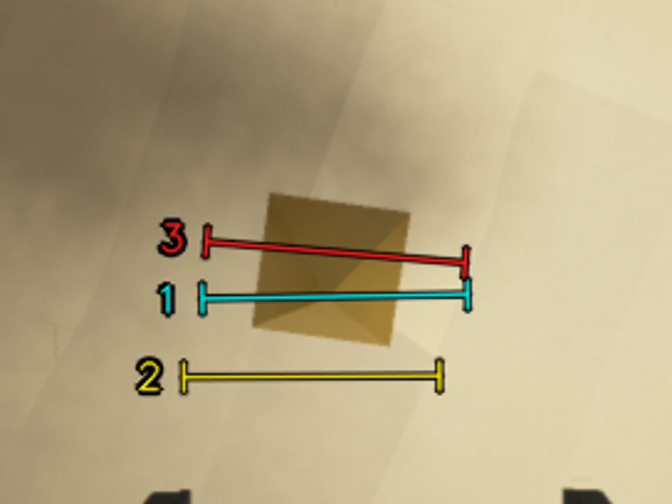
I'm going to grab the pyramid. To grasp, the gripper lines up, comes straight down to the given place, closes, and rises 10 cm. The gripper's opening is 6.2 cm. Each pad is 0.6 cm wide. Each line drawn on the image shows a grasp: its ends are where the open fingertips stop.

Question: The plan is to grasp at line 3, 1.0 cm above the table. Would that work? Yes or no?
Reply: No
